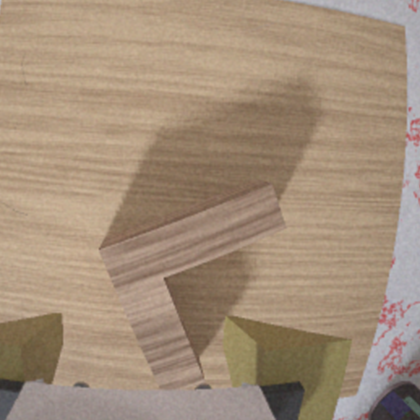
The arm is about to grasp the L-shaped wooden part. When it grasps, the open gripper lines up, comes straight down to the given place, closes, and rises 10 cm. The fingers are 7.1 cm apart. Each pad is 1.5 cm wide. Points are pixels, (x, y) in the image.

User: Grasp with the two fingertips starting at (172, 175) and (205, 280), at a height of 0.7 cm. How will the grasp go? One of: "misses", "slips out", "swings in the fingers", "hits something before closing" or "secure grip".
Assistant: secure grip
